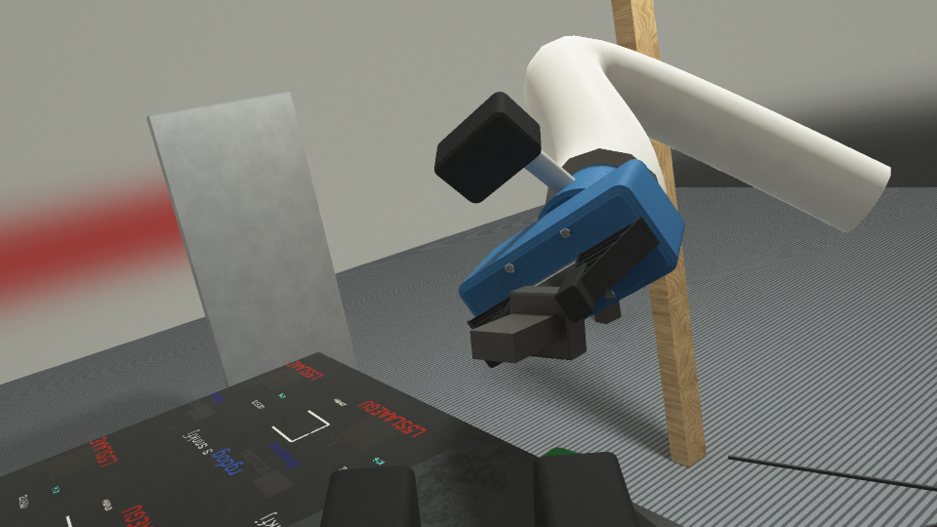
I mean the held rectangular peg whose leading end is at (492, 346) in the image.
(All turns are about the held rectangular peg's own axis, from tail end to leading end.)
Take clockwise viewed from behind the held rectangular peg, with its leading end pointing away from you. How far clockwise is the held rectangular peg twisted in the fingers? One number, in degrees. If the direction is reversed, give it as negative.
-28
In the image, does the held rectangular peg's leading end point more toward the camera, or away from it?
toward
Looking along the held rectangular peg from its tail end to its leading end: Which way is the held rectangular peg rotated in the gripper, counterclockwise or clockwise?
counterclockwise
